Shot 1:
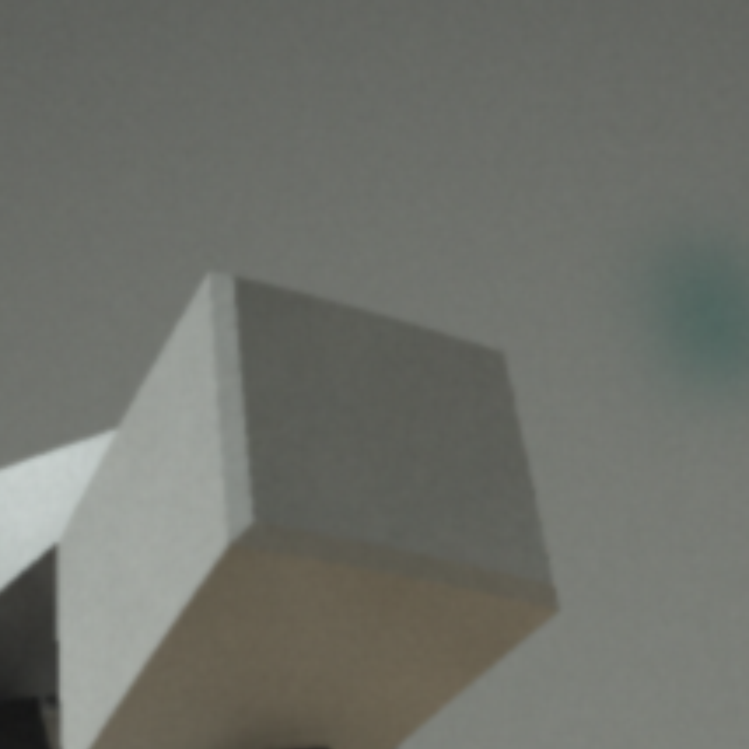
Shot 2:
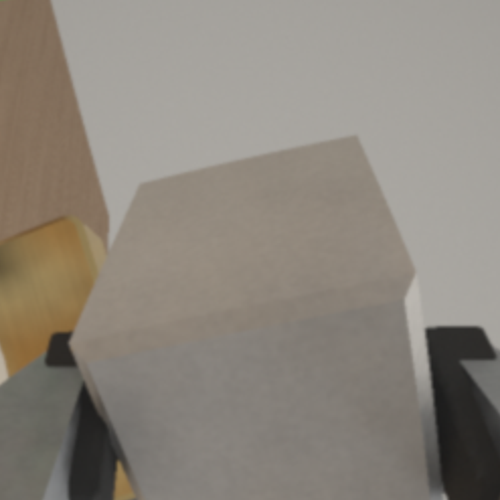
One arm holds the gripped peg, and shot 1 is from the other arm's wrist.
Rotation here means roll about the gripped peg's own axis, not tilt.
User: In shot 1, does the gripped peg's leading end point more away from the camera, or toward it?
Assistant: Toward

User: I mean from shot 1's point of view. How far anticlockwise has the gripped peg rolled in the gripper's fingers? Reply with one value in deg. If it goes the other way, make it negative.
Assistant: -14.4

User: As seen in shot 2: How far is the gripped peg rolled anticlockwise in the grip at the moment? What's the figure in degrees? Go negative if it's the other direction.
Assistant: +14.4

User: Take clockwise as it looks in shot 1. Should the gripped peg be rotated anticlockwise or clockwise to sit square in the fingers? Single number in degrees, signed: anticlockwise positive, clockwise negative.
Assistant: +14.4
